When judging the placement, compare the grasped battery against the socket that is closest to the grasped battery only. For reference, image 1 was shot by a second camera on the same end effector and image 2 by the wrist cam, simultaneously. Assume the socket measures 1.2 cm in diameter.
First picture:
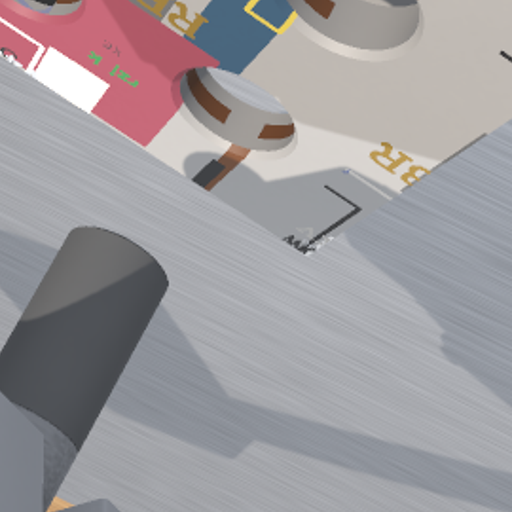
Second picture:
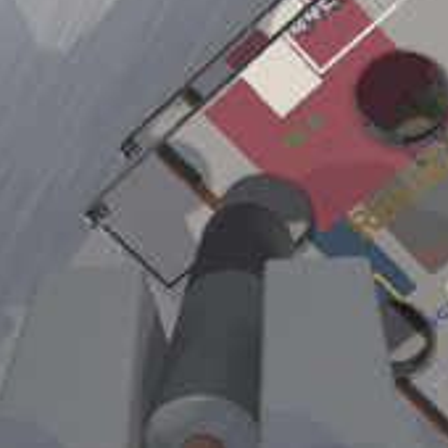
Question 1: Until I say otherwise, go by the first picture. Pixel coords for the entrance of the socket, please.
x=233, y=115

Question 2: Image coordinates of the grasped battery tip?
x=120, y=258

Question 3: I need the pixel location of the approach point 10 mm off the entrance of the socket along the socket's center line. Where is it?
x=187, y=199

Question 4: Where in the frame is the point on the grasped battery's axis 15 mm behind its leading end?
x=44, y=392

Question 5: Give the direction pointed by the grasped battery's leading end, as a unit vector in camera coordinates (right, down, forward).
[0.45, -0.84, 0.30]

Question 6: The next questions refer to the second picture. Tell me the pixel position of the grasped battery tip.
x=247, y=244

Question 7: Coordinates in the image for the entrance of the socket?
x=264, y=220

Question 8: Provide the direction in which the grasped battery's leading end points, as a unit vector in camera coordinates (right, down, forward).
[-0.02, -0.42, 0.91]

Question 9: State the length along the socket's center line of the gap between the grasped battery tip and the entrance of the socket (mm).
17 mm

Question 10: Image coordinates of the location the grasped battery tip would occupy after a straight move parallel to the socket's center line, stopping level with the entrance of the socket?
x=259, y=190

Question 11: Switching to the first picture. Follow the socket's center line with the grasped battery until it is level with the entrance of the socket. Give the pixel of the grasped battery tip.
x=199, y=114

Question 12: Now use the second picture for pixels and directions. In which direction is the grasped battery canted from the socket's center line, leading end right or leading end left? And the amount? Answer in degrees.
0 deg

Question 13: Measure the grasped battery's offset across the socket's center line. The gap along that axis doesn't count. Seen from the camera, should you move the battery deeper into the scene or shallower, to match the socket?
Deeper

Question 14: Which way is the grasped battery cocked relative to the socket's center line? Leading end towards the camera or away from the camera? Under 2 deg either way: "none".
none
